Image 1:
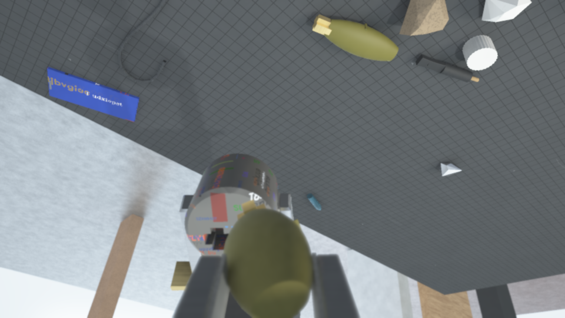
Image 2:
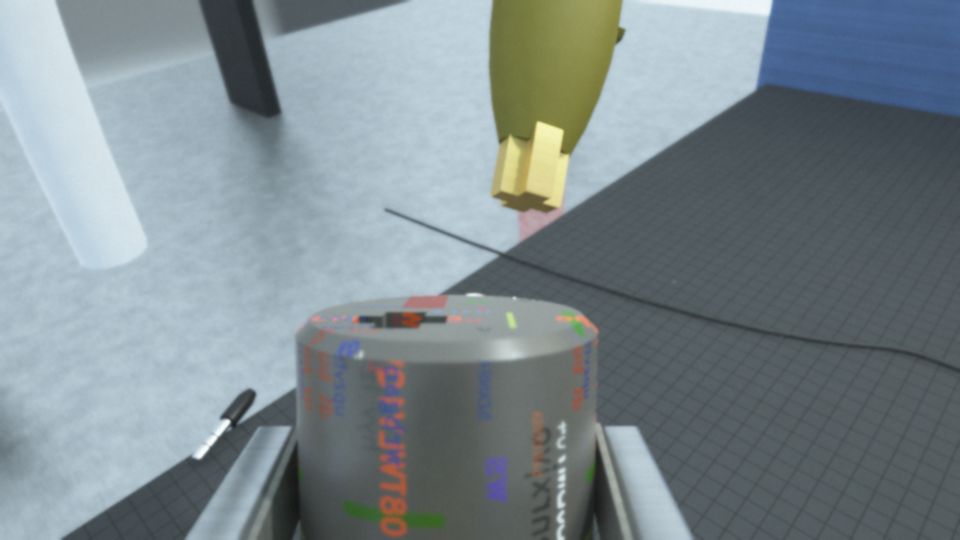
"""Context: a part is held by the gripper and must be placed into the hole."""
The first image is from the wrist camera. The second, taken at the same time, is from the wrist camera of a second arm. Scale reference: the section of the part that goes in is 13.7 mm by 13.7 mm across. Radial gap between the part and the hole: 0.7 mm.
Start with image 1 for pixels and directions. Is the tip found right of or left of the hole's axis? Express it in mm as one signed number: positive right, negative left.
14.9

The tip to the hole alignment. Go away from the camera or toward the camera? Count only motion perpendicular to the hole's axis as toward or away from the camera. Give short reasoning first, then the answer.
Image 1: tip at (252,214), hole at (218,239)
Image 2: tip at (525,202), hole at (401,319)
Let g be the gap along the axis, d the offset away from image 1's camera, and s the offset to the right in image 1
s ≈ 14.9 mm
In image 1 it looks -14.8 mm out along the axis: 0.62 g + 0.78 d - 0.04 s = -14.8
In image 2 it looks 23.8 mm out along the axis: 0.98 g - 0.16 d - 0.06 s = 23.8
Solving: g = 19.7 mm, d = -33.8 mm
So: away

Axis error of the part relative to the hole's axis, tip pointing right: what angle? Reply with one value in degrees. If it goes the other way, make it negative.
-6

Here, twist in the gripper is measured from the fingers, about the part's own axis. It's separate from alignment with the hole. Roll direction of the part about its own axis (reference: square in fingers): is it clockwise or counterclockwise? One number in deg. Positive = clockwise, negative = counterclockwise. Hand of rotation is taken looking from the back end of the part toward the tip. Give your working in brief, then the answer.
Across its tip, its midline runs from (240,219) to (265,208)
Square in the fingers, that would run from (239,215) to (266,213)
So it's rolled about 21° counterclockwise
So: -21

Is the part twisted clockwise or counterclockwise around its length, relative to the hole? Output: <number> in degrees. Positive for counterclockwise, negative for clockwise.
19

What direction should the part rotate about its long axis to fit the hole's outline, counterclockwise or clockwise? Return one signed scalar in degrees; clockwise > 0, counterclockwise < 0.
19

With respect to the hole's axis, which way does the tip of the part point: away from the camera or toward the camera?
away
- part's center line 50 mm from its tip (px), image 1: (265,253)
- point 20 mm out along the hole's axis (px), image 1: (211,263)
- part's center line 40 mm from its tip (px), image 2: (553,32)
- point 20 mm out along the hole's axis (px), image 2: (399,198)
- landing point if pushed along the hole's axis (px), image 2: (524,295)
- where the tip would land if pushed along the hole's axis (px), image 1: (255,193)
